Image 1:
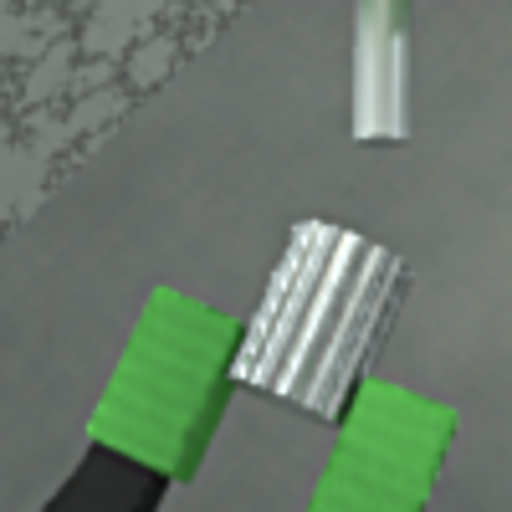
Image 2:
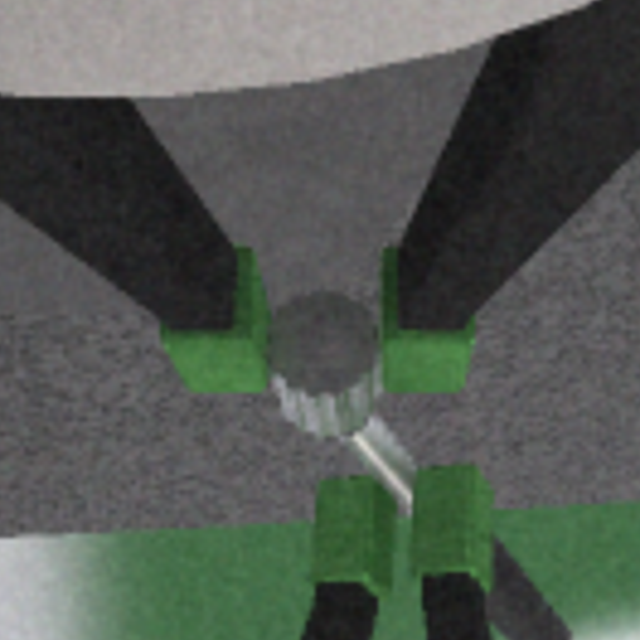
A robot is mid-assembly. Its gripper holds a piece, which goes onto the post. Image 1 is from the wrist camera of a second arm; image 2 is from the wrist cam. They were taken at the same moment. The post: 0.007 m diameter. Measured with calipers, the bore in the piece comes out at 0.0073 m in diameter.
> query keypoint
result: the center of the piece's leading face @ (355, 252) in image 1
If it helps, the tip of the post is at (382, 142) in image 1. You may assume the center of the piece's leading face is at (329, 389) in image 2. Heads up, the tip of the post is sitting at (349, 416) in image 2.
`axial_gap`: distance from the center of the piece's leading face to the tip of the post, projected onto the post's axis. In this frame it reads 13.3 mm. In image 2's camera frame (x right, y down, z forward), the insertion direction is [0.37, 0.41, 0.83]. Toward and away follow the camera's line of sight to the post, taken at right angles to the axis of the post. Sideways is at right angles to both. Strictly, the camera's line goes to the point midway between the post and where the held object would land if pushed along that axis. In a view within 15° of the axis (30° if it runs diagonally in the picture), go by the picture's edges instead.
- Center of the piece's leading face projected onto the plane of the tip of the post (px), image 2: (365, 431)
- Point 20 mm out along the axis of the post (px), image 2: (292, 351)
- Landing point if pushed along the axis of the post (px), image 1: (356, 137)
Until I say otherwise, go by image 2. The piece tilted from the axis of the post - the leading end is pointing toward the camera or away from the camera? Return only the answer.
Away
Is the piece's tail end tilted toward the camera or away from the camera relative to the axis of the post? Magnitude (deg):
Toward, 23°
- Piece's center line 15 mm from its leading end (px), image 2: (323, 353)
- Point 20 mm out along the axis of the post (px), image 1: (380, 312)
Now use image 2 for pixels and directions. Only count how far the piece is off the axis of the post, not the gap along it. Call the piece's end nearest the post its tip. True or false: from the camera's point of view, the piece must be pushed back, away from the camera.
True
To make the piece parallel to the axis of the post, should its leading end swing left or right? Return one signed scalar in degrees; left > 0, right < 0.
-9
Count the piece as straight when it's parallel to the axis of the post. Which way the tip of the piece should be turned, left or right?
It should be turned to the right.
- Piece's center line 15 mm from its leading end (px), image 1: (301, 371)
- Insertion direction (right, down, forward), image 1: [0.00, -0.97, 0.26]
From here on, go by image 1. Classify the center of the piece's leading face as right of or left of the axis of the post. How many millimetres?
Left, 3.0 mm
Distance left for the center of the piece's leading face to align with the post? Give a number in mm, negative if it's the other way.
-3.0
